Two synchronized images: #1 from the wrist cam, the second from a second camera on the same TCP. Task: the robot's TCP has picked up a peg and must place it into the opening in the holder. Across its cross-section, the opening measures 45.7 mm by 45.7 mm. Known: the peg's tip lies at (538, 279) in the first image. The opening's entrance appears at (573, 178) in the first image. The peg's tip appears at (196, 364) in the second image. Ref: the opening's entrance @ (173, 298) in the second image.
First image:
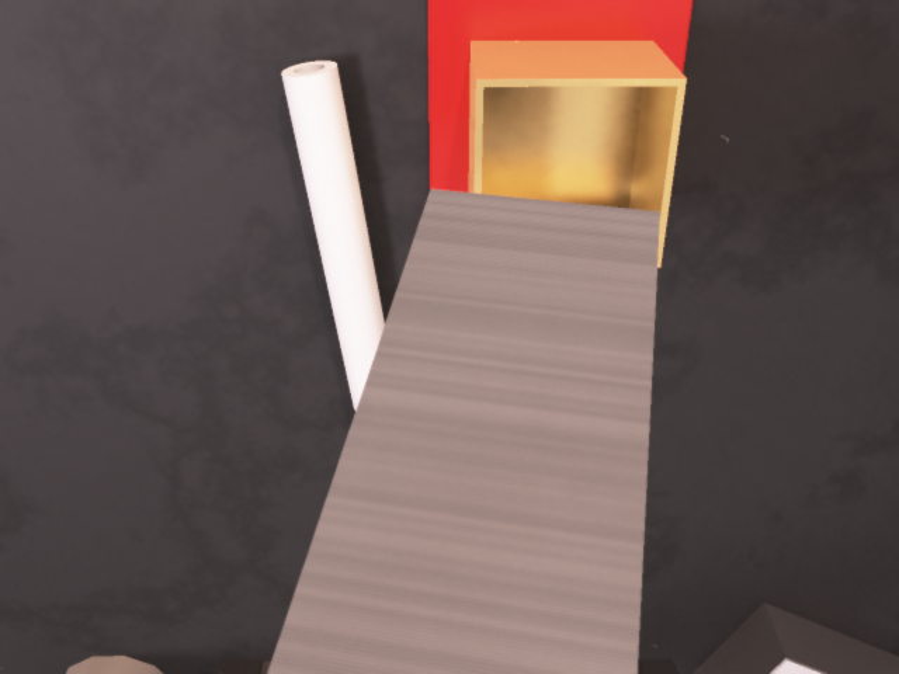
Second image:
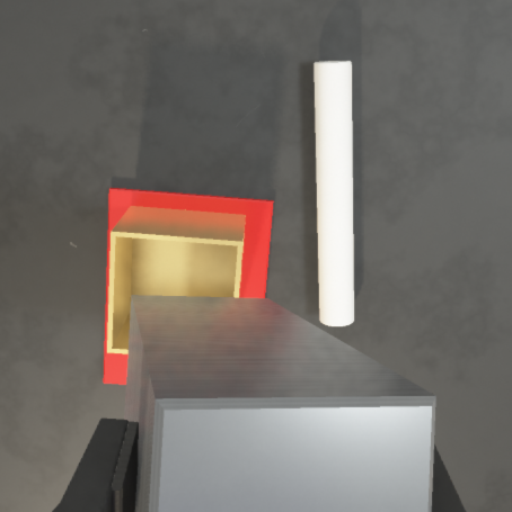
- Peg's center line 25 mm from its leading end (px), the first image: (521, 373)
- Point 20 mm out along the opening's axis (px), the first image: (585, 210)
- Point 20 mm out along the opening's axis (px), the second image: (166, 320)
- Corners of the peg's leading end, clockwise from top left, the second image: (135, 298), (262, 301), (255, 427), (127, 430)
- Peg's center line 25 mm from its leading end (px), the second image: (208, 385)
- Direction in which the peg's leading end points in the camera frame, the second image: [-0.22, 0.03, 0.97]
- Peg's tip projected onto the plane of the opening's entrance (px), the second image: (210, 298)
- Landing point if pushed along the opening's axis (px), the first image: (517, 182)
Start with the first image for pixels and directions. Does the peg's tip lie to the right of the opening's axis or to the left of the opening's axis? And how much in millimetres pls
Left, 13 mm
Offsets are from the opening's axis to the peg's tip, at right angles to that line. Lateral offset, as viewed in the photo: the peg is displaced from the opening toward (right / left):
Left
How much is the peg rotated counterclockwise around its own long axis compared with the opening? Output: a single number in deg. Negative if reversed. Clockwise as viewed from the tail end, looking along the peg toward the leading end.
0
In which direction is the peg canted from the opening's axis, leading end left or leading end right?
Right
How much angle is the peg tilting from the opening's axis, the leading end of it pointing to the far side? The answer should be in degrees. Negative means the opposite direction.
-11
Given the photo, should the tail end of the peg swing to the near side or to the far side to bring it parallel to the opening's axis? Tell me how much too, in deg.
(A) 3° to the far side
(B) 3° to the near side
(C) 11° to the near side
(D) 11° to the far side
C
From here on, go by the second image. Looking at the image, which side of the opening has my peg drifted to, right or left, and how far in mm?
Right, 13 mm
